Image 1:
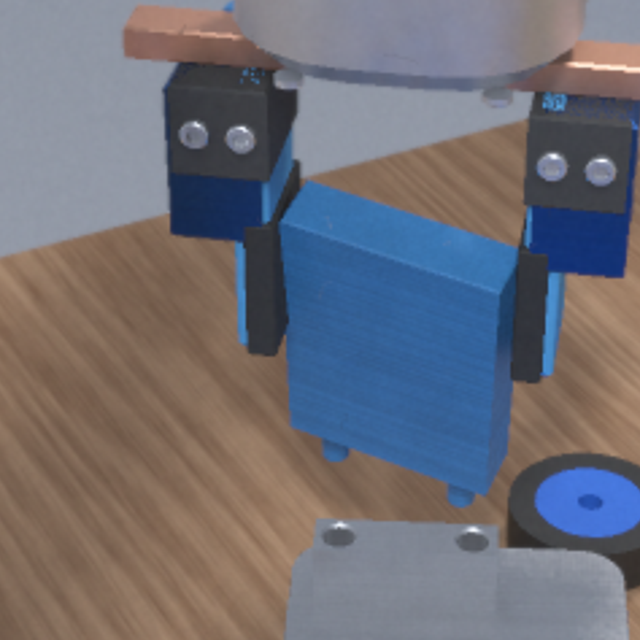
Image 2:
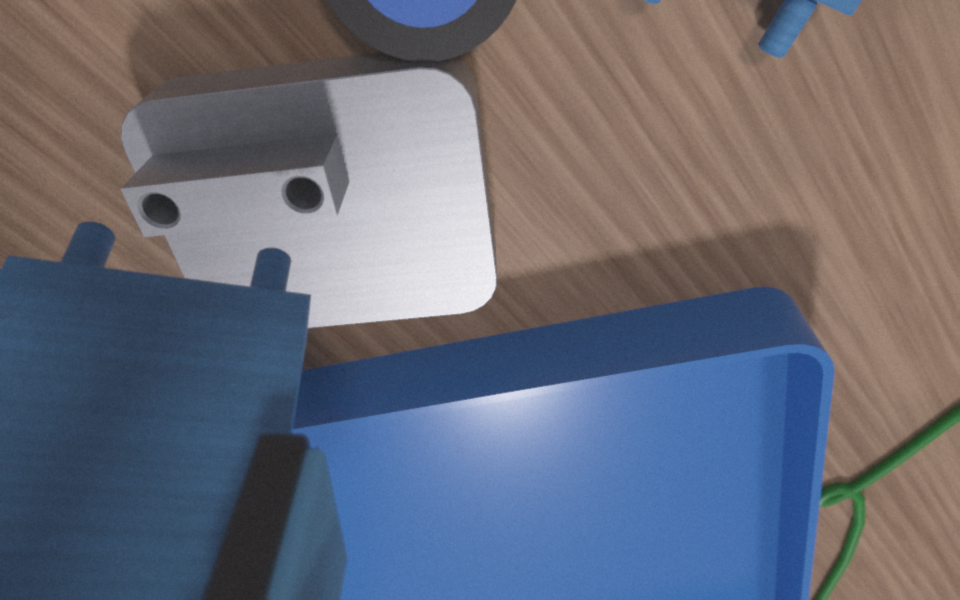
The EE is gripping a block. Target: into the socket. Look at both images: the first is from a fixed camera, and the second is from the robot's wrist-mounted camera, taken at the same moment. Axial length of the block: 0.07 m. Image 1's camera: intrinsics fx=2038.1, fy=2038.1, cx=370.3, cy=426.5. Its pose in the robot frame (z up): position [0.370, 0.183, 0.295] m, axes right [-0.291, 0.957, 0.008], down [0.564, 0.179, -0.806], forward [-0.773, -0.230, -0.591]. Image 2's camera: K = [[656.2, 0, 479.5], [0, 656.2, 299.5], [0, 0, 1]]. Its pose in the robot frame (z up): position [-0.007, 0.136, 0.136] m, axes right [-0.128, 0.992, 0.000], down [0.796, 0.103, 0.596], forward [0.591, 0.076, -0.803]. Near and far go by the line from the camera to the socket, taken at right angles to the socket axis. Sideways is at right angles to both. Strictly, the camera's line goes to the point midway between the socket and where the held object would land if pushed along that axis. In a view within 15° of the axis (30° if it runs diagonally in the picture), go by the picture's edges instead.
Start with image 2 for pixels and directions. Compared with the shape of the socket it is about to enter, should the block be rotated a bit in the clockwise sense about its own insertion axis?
No

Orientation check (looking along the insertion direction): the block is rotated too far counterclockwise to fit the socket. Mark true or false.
False

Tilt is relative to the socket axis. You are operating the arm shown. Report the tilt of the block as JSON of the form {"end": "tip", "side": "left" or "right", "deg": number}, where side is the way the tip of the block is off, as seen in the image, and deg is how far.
{"end": "tip", "side": "left", "deg": 11}

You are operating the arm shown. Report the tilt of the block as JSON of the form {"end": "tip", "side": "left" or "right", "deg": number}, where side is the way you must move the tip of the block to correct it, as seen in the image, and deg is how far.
{"end": "tip", "side": "right", "deg": 11}

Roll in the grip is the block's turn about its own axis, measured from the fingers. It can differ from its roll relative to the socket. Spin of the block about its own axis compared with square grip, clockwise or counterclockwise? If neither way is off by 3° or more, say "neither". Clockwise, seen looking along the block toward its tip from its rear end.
Clockwise

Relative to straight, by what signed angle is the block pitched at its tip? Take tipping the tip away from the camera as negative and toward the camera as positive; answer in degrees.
+11°

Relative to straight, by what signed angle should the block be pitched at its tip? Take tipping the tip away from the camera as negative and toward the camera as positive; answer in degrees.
-11°

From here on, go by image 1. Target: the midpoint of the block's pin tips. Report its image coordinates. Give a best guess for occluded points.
[397, 475]

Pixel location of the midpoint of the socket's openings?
[405, 537]

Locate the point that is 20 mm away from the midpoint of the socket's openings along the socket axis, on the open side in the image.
[407, 459]

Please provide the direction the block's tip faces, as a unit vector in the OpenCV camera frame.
[0.00, 0.62, 0.79]

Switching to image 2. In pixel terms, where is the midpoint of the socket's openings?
[230, 202]

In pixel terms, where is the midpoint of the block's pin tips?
[188, 244]

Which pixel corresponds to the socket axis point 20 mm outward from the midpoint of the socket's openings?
[192, 262]

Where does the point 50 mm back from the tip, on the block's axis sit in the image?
[88, 555]

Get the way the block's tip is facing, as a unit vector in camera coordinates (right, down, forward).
[-0.03, -0.79, 0.61]

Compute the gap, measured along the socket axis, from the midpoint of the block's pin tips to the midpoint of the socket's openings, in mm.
15 mm

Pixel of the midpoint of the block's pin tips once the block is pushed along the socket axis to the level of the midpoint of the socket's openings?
[218, 199]

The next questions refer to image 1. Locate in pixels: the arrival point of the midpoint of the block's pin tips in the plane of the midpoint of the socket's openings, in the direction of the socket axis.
[396, 534]

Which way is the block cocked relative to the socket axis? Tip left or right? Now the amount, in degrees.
0°

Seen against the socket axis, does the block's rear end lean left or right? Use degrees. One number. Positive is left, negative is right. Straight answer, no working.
0

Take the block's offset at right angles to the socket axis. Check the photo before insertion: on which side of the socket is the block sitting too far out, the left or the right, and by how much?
The left, 2 mm

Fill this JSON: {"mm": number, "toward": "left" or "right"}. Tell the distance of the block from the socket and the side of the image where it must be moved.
{"mm": 2, "toward": "right"}
